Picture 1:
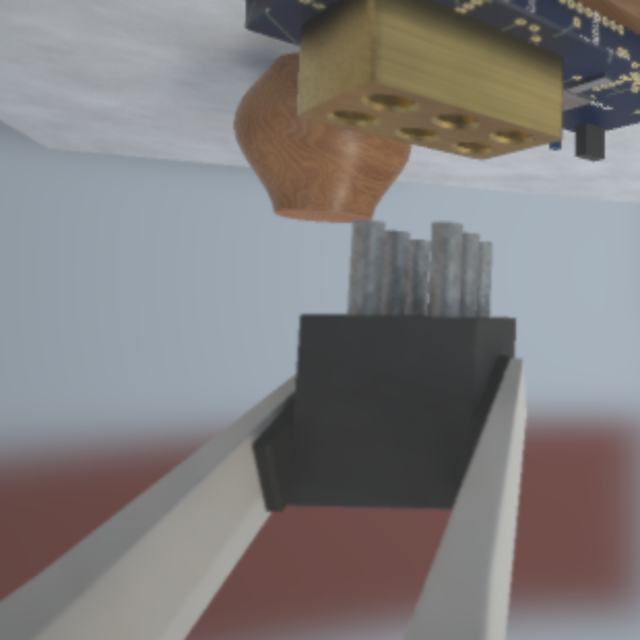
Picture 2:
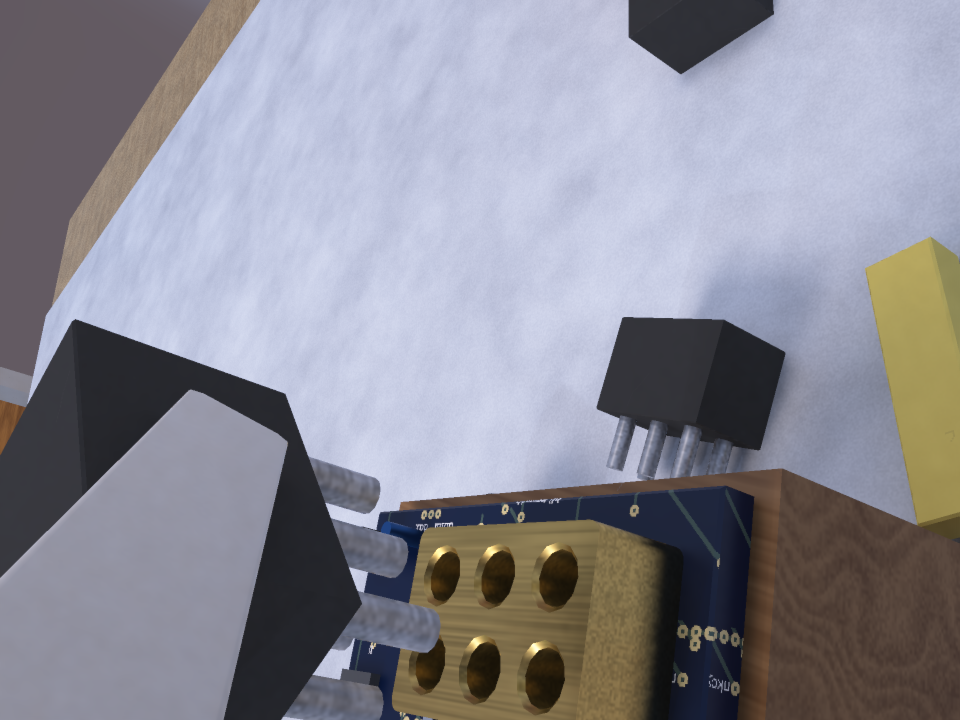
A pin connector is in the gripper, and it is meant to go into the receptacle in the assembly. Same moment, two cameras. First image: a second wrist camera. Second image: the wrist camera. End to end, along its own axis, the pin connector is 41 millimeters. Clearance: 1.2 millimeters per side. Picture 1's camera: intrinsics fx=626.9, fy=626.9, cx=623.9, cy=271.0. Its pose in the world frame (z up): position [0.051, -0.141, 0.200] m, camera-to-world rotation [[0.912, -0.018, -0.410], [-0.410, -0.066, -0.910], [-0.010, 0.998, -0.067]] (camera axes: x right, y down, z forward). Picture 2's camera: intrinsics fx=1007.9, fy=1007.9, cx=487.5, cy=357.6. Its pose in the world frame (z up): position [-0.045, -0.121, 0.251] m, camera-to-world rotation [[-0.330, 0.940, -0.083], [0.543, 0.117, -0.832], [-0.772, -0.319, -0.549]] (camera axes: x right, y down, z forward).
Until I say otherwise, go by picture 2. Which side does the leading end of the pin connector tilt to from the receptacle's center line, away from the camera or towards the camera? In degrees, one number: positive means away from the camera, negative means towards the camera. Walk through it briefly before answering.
If it were straight, the pin connector would be seen about 59° from end-on
It's seen about 58° from end-on
Its rear end leans 59 - 58 = 1° towards the camera, so its leading end points away from the camera
So: +1

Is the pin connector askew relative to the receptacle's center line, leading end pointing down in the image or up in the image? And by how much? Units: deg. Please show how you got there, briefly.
Leading end at (370, 595)
30 mm back along its center line: (131, 537)
If it were straight, that would be at (129, 540)
The difference has a component of 3.3 px up in the image
At about 9.94 px/mm, that's 3.3 / 9.94 = 0.3 mm
Its rear end leans asin(0.3 / 30) = 1° that way, so its leading end points down in the image
So: 1° down

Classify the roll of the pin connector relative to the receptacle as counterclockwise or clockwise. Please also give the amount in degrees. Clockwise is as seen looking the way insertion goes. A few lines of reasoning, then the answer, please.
Across its leading end, its midline runs from (338, 640) to (403, 547)
Matched to the receptacle, that would run from (357, 660) to (383, 532)
So it's rolled about 42° clockwise
So: 42° clockwise

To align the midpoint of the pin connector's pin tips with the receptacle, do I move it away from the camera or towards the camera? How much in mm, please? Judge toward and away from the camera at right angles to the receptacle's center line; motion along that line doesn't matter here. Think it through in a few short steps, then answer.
Picture 2: leading end at (370, 595), receptacle at (486, 622)
Picture 1: leading end at (431, 233), receptacle at (437, 128)
Let g be the gap along the axis, d the offset away from picture 2's camera, and s the offset downward in picture 2
s ≈ -0.1 mm
In picture 2 it looks 14.4 mm out along the axis: 0.79 g + 0.61 d = 14.4
In picture 1 it looks -0.5 mm across the axis (right is positive): 0.8 d + 0.6 s = -0.5
Solving: g = 18.7 mm, d = -0.5 mm
So: 0.5 mm away
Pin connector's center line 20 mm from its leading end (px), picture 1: (425, 349)
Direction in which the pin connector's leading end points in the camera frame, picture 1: [0.03, -1.00, 0.07]
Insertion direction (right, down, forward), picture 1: [0.01, -1.00, 0.07]
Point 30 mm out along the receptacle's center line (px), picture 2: (284, 576)
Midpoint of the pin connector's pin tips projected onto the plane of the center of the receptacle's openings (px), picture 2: (489, 622)
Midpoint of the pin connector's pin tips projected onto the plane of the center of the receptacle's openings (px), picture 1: (434, 128)

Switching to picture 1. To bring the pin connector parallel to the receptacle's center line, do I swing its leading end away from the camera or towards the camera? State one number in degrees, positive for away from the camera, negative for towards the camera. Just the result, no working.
0

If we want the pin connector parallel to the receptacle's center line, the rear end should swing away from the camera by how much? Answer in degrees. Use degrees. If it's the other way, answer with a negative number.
0
